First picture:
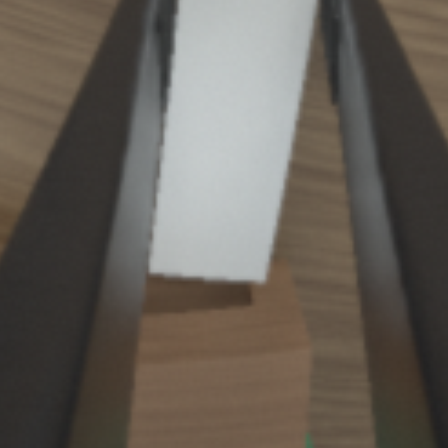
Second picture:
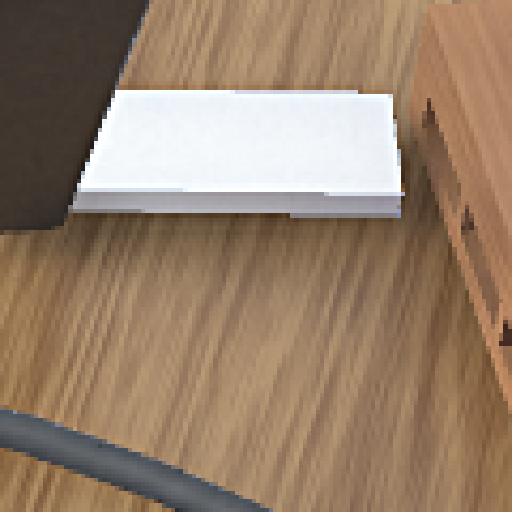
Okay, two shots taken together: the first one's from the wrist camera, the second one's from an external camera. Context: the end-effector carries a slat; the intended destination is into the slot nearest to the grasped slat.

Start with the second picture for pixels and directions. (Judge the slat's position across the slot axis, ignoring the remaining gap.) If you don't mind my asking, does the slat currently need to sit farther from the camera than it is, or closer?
closer
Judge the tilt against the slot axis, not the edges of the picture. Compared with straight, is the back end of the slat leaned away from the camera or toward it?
Away from the camera
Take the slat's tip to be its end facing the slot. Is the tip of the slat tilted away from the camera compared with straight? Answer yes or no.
no
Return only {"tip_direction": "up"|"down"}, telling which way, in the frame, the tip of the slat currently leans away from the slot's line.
{"tip_direction": "down"}
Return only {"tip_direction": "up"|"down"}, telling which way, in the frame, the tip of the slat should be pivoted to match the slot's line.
{"tip_direction": "up"}
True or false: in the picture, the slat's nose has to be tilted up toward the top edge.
True
